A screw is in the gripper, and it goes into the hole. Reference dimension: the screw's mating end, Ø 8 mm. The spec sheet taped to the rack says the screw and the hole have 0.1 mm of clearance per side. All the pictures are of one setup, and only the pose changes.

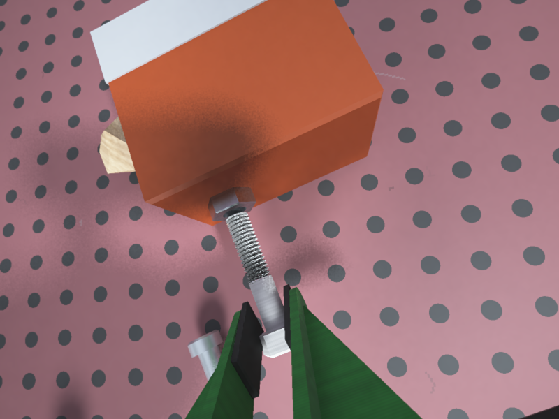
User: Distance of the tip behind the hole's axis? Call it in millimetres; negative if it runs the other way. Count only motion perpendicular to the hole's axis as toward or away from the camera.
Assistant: 0.0
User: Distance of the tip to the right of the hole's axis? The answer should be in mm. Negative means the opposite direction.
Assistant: 0.0
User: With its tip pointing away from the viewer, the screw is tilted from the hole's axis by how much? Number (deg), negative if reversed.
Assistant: 0.0
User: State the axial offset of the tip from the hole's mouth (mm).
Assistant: 1.6 mm

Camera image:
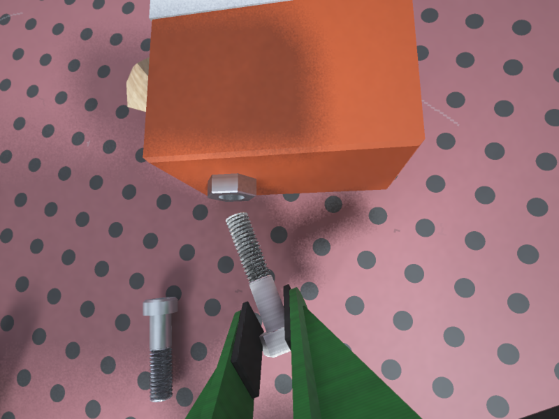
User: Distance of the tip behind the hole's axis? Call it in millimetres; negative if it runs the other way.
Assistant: +5.1
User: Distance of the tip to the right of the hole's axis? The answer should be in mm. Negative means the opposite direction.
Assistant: +1.7
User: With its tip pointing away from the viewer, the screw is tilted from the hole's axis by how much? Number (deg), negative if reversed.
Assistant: +8.2
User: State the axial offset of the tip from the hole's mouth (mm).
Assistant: 5.5 mm

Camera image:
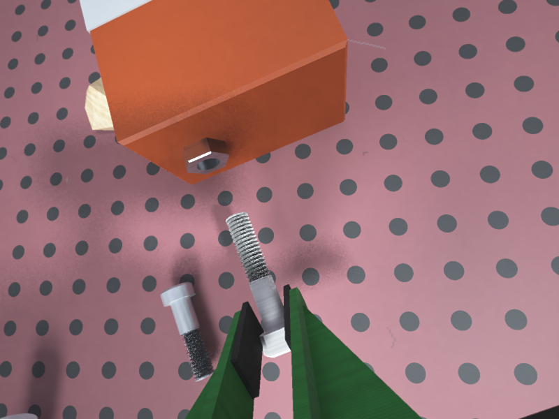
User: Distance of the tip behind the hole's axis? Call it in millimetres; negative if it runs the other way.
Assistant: +0.3
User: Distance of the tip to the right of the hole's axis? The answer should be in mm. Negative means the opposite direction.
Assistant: +3.5
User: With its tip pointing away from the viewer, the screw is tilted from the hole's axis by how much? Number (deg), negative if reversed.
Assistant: +0.6
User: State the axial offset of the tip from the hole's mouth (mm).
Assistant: 21.1 mm

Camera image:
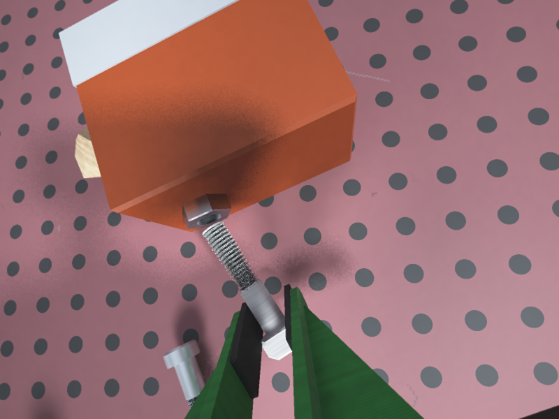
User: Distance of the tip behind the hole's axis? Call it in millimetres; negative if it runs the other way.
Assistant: 0.0
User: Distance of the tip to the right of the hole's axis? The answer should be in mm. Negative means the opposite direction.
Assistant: 0.0
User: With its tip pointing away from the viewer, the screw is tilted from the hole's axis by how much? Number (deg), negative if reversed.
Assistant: -4.6
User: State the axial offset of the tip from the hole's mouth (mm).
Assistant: 2.8 mm

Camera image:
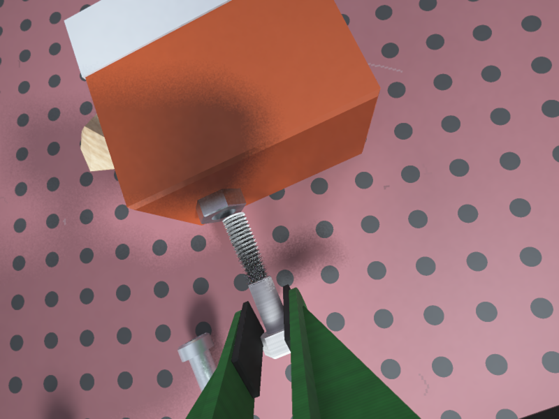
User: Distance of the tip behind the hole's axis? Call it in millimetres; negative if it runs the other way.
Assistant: +1.5
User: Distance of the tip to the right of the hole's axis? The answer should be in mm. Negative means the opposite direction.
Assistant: +2.5
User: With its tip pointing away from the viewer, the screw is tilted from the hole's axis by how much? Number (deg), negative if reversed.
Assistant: -2.1
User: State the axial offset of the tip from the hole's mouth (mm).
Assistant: 1.4 mm

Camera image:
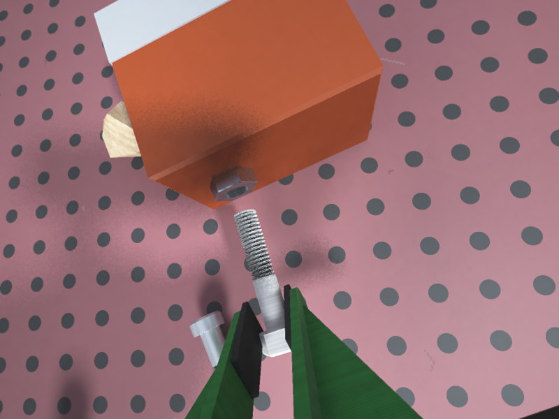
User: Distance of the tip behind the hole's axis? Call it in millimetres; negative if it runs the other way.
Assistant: -0.1
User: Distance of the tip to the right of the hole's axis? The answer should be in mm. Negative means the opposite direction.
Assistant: 0.0
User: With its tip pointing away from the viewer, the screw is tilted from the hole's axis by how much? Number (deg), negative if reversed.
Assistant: -0.8
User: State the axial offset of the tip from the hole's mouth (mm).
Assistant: 8.1 mm

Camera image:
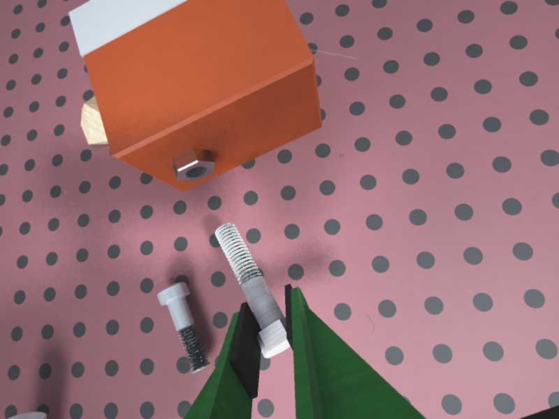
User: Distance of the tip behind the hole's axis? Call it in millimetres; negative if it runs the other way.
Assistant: -1.6
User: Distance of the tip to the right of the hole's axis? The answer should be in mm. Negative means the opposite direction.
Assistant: +2.6
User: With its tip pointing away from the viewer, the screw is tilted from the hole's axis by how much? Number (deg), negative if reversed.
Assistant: +14.1
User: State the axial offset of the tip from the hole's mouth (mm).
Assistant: 25.4 mm

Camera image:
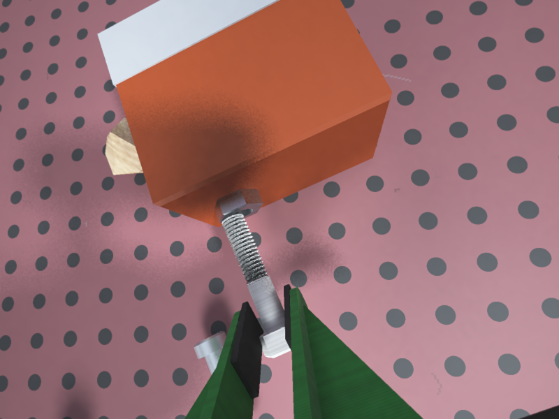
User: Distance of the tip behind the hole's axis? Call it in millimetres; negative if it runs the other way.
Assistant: +0.2
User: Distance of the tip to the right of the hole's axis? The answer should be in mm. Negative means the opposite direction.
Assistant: -3.5
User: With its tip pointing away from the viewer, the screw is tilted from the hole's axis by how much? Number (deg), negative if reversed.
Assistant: +0.6
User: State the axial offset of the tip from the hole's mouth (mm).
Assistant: 0.3 mm
